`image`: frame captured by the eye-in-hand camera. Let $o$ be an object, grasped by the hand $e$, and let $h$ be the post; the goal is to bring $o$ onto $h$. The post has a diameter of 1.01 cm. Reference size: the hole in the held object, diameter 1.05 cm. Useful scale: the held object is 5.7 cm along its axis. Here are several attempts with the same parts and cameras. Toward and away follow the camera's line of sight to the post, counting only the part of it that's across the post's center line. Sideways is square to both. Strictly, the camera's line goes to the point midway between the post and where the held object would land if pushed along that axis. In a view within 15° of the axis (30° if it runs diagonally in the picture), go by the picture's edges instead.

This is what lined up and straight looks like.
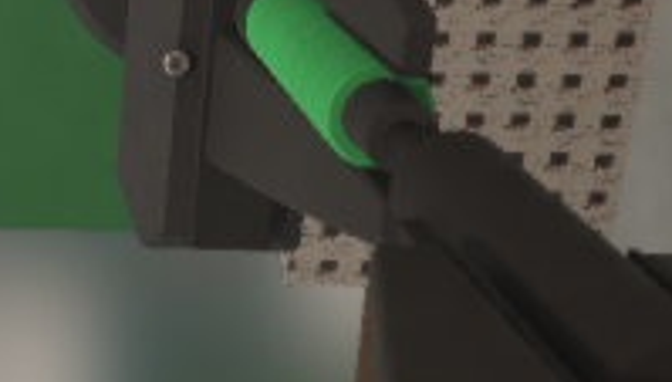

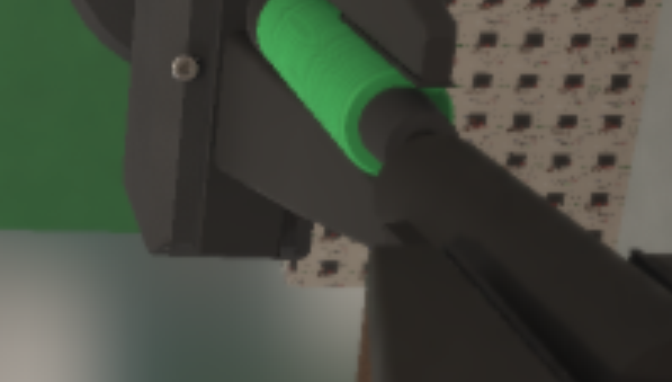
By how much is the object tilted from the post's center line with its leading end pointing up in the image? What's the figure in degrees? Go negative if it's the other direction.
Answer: -1
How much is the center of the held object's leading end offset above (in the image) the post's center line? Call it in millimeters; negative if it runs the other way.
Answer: -0.9
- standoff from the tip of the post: 6.0 mm

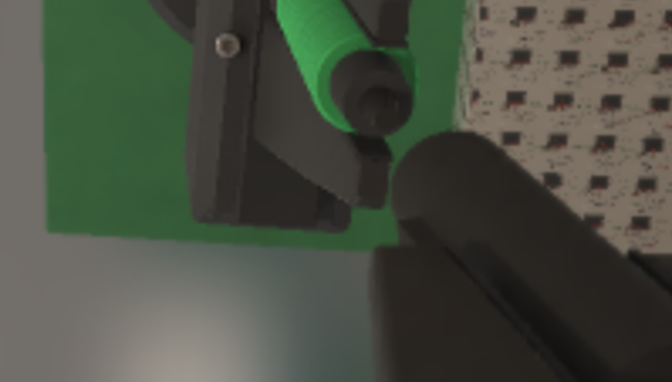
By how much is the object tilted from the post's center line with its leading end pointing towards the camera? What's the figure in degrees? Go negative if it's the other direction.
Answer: +4
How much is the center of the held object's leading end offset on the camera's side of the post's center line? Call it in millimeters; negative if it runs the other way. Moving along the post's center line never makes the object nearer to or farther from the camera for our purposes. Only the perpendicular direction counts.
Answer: -2.5
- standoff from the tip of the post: 25.1 mm

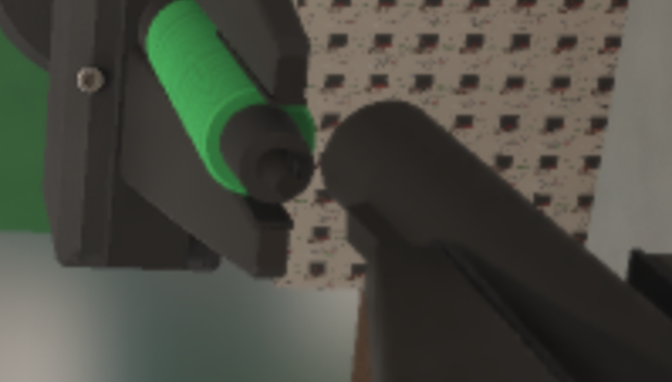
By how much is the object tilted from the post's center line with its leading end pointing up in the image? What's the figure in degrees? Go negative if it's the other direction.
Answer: +7
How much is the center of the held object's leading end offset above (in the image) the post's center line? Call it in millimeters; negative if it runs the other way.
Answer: +5.4
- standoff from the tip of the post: 5.0 mm
